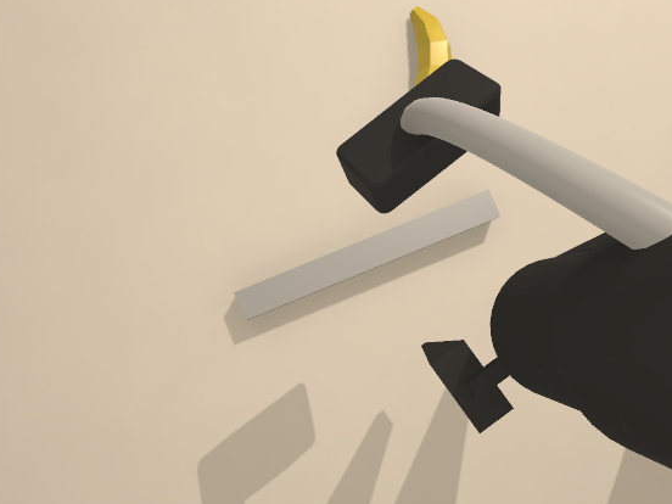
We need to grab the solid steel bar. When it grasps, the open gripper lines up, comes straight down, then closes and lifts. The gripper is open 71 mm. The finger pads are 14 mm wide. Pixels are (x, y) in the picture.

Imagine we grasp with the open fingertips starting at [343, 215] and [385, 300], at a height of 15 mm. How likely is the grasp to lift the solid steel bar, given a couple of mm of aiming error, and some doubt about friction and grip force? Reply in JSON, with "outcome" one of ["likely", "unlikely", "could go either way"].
{"outcome": "could go either way"}
